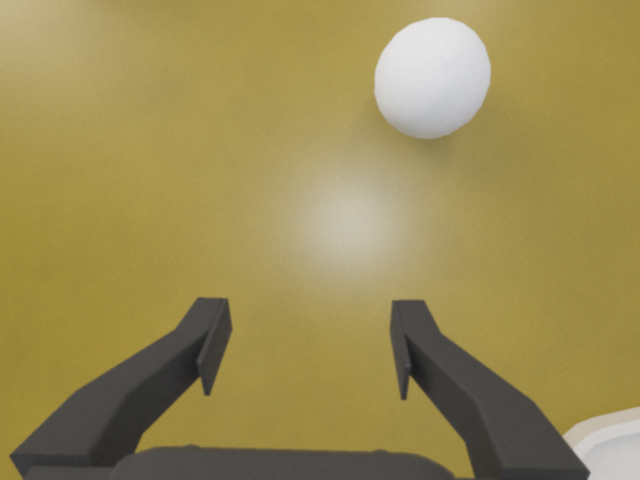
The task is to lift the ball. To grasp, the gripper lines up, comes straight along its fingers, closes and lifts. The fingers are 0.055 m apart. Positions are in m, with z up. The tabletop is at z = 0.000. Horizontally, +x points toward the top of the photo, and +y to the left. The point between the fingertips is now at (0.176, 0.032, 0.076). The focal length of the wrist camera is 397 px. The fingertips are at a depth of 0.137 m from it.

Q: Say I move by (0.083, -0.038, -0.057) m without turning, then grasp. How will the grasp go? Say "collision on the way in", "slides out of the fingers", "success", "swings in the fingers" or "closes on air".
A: collision on the way in

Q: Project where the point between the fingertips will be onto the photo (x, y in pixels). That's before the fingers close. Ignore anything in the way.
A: (394, 127)

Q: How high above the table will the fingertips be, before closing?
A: 0.019 m

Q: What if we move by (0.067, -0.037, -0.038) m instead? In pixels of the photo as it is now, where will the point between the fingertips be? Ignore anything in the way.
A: (400, 148)

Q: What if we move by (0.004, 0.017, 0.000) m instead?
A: (261, 302)

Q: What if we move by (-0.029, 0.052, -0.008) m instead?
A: (168, 388)
